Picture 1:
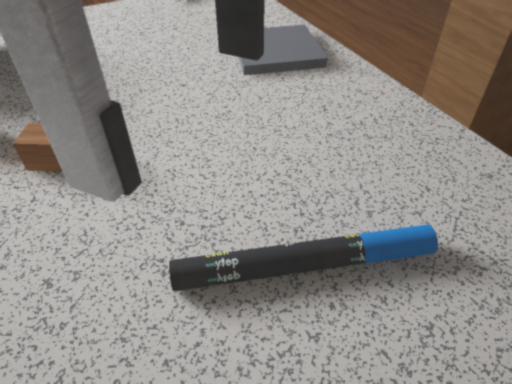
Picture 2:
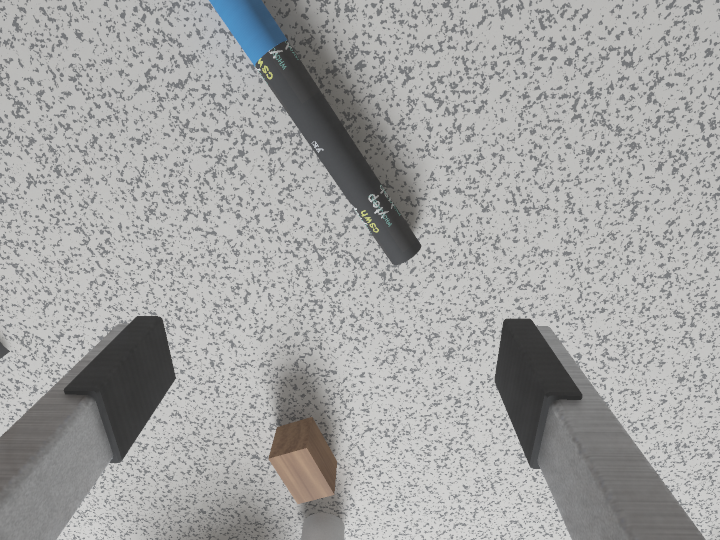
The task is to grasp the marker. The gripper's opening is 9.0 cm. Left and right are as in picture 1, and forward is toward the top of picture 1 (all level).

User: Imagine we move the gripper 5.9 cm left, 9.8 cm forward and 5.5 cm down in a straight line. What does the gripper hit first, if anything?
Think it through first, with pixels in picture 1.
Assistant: Path of the gripper's tip: (188, 104) to (127, 97)
Height above the table: 9.4 cm to 3.9 cm
Nothing is in the way.
Answer: Nothing
